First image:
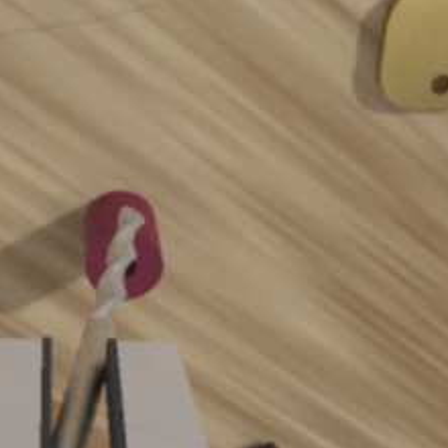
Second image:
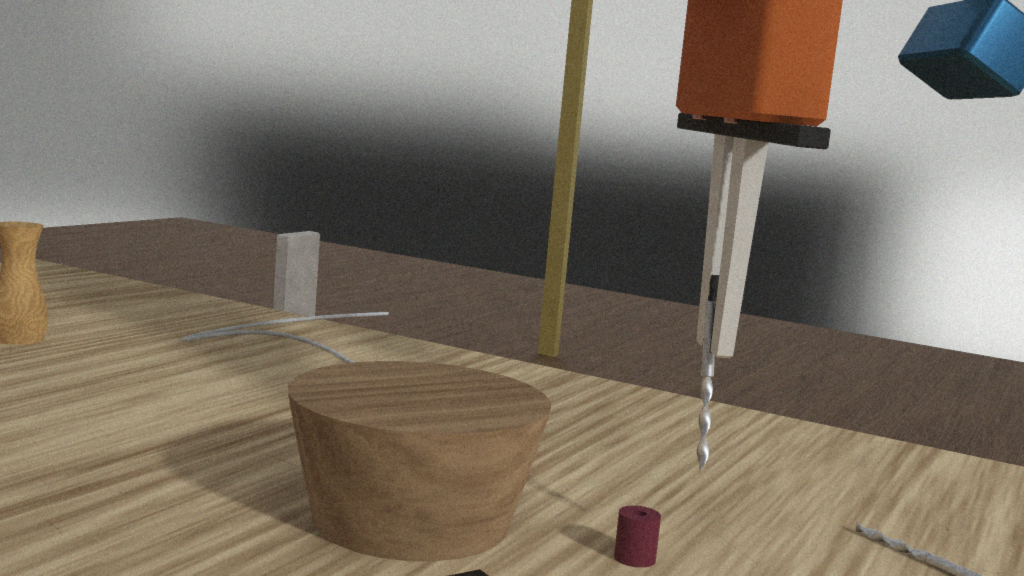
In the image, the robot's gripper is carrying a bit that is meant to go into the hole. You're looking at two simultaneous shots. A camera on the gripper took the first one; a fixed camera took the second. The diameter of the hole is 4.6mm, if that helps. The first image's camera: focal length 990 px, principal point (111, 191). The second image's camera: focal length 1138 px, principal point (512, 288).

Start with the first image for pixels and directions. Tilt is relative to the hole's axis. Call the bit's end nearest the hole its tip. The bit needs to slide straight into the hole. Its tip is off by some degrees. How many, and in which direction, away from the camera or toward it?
3 degrees, away from the camera.

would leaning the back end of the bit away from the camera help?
yes

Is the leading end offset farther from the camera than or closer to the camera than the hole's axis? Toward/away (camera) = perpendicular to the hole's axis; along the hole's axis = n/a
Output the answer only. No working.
closer

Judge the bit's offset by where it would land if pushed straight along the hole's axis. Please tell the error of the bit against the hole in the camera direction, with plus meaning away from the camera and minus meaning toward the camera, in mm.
-20 mm

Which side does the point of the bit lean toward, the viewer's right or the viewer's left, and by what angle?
The viewer's right, 11°

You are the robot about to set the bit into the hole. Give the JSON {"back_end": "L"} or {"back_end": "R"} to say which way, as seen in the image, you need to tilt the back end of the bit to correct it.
{"back_end": "R"}
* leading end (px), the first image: (133, 215)
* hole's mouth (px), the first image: (124, 267)
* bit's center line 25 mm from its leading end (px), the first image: (108, 302)
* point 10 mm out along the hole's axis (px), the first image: (128, 299)
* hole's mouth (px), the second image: (639, 513)
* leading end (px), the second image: (701, 469)
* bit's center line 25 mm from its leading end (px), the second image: (706, 395)
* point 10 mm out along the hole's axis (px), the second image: (643, 484)
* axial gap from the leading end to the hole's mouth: 16 mm
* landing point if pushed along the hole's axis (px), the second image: (696, 514)
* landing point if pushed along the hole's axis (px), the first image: (126, 168)

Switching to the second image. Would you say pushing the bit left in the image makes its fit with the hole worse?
No

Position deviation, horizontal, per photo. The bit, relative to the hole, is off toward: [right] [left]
Right

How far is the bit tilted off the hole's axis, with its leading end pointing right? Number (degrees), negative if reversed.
+3

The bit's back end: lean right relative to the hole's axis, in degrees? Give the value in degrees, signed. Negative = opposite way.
-3
